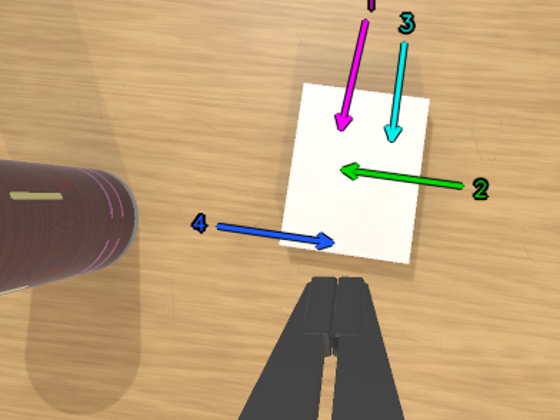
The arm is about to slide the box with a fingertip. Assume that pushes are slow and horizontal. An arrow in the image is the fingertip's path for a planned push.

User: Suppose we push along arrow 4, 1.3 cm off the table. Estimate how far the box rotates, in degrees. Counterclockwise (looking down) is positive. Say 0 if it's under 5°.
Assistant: 26
